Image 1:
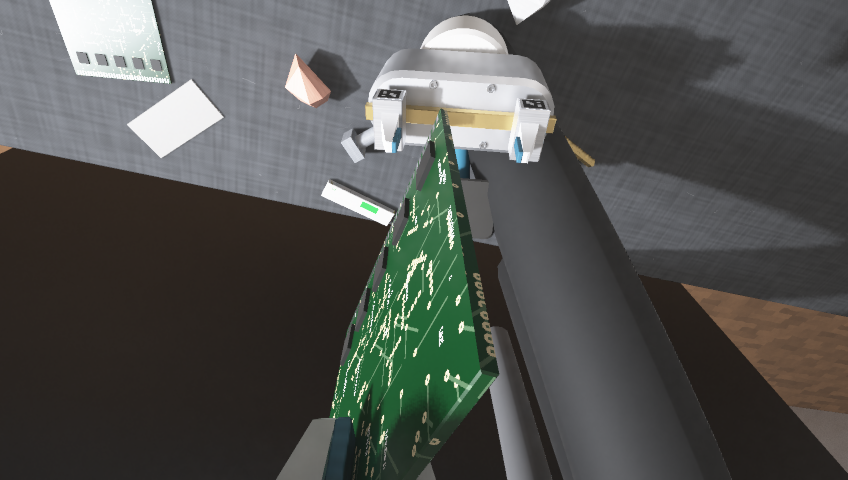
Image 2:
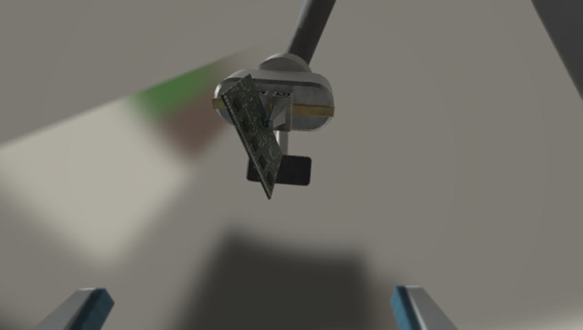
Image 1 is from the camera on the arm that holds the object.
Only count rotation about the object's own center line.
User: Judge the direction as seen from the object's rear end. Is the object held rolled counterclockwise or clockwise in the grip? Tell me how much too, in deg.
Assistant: clockwise, 22°
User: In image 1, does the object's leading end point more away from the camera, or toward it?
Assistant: away
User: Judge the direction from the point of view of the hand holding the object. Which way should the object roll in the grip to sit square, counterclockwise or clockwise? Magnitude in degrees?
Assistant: counterclockwise, 22°
